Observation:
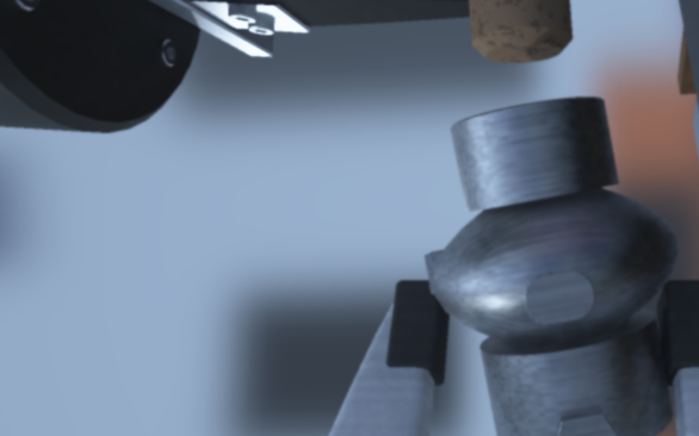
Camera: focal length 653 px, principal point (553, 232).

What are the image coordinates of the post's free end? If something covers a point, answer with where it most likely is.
(523, 53)

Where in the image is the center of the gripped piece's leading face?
(527, 114)

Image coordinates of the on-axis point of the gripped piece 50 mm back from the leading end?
(584, 422)

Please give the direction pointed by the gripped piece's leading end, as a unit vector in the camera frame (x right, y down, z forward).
[-0.18, -0.98, -0.06]

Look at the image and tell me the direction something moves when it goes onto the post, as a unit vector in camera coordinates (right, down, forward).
[-0.08, -1.00, -0.02]

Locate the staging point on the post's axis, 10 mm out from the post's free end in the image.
(528, 114)

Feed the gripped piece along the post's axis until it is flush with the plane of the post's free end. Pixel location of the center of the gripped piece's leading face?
(521, 43)

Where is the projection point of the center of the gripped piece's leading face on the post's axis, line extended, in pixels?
(528, 120)

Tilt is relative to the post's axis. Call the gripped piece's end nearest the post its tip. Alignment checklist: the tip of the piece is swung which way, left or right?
left

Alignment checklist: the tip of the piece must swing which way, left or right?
right

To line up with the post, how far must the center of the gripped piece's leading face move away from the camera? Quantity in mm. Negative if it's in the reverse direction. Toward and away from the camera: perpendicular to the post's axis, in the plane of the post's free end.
6.3

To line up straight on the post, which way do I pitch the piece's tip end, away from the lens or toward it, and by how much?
Away from the lens, 2.0°

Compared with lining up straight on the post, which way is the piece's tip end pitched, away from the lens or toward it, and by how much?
Toward the lens, 2.0°

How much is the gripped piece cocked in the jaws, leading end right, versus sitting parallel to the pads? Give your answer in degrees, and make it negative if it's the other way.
-10.4
